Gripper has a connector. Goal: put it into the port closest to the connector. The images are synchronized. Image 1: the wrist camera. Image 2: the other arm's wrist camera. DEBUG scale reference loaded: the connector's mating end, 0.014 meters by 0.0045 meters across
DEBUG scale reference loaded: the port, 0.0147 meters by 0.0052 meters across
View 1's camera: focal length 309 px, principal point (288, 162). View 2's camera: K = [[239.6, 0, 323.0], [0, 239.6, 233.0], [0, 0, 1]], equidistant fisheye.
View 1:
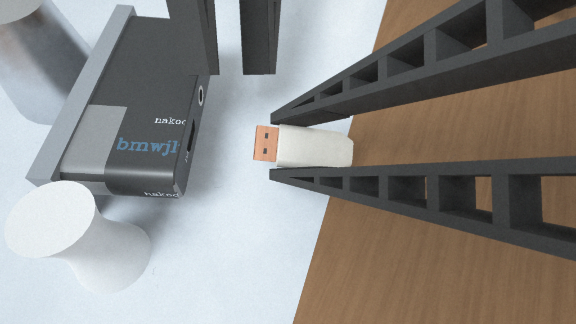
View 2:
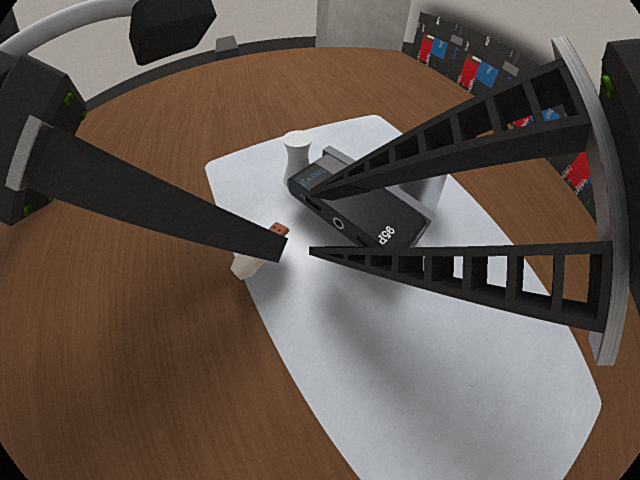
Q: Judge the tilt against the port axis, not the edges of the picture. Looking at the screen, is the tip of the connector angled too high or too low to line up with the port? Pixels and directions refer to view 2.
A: Too high
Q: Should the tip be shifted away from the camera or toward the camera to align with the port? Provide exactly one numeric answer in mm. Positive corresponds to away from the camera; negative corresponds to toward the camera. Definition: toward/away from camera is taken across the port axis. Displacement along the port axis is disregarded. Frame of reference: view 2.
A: -1.1
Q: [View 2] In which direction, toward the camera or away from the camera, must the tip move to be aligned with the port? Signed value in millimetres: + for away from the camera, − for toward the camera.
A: -1.1
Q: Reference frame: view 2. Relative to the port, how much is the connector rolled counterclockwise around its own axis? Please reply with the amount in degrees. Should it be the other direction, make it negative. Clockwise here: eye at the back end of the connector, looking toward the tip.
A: +27.6
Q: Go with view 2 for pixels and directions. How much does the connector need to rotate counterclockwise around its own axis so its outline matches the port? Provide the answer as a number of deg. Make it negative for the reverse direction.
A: -27.6
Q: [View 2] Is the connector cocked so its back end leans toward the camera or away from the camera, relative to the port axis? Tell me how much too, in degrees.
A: away, 6.2°
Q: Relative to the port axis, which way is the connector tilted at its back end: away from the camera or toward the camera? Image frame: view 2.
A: away
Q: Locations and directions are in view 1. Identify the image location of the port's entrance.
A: (191, 136)
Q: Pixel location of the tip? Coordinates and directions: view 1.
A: (254, 142)
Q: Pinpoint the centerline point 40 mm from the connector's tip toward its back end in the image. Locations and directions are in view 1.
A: (347, 153)
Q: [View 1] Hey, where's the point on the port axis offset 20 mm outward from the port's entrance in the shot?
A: (241, 139)
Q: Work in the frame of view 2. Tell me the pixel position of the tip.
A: (283, 226)
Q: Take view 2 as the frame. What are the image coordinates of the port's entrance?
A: (312, 204)
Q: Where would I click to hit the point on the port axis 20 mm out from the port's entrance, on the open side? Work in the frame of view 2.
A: (290, 221)
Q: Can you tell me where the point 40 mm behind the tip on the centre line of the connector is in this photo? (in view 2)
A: (237, 272)
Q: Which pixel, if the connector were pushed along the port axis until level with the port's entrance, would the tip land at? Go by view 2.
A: (312, 204)
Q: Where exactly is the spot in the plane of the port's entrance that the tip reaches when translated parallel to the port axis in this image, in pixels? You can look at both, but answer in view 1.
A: (191, 139)
